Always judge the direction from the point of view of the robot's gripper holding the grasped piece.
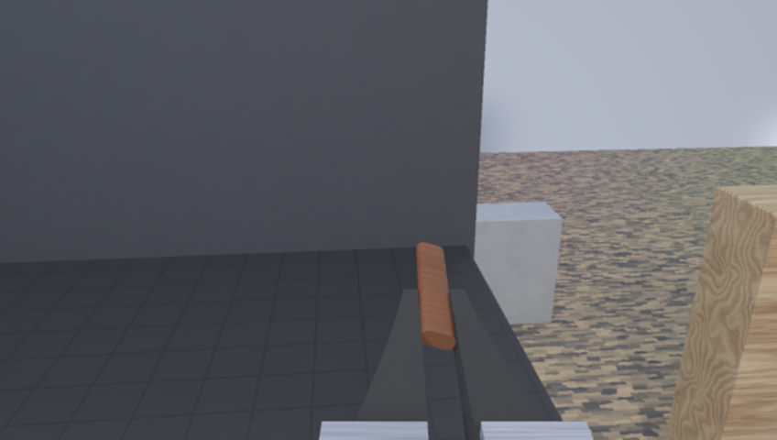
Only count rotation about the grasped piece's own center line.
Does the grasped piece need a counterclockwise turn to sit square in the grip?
yes
